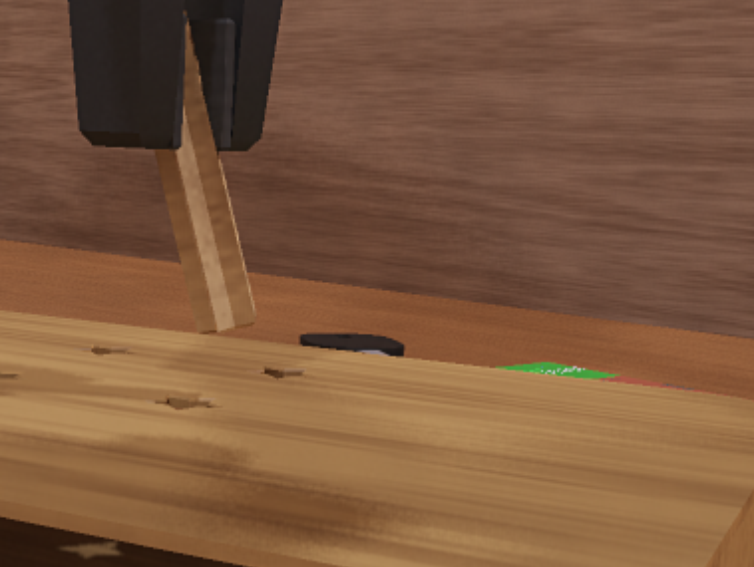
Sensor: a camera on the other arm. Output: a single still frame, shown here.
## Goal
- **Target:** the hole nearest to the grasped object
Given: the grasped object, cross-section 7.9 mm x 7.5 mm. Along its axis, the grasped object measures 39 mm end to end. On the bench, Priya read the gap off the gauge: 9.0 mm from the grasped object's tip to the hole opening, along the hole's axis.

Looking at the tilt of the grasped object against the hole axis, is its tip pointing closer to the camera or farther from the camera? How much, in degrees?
Closer, 1°
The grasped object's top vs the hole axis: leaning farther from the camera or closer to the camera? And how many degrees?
Farther, 1°
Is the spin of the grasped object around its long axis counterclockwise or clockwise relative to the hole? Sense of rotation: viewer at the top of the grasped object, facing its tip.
Clockwise
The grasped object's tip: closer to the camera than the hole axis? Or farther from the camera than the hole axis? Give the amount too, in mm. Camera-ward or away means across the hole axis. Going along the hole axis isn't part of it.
Farther, 3 mm
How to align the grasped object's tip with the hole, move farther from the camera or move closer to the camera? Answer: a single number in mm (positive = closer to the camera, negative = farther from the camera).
3
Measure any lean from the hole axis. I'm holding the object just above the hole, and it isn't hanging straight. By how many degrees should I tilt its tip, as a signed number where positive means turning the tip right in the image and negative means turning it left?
-16°
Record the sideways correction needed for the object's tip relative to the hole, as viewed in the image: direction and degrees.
Left, 16°
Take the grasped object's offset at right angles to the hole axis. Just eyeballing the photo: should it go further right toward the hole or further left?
It should go further left.
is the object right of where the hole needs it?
yes
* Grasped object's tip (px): (230, 328)
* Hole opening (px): (185, 402)
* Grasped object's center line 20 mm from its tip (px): (193, 170)
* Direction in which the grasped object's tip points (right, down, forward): [0.23, 0.97, 0.10]
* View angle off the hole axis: 79°
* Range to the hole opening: 17.4 cm
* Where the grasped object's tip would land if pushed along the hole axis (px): (227, 400)
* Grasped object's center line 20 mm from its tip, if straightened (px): (238, 165)
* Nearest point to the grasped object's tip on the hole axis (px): (188, 329)
